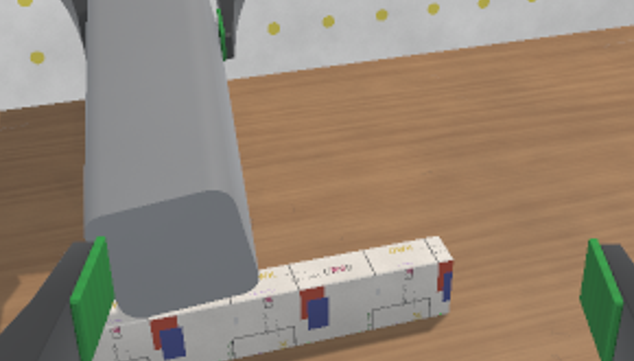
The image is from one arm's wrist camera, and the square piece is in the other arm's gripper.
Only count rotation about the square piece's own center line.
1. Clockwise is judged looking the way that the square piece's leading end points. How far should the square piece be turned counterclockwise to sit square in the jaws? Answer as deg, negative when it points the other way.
10
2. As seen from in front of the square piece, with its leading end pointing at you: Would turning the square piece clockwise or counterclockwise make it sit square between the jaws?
Clockwise
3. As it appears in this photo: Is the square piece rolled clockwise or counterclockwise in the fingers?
Counterclockwise
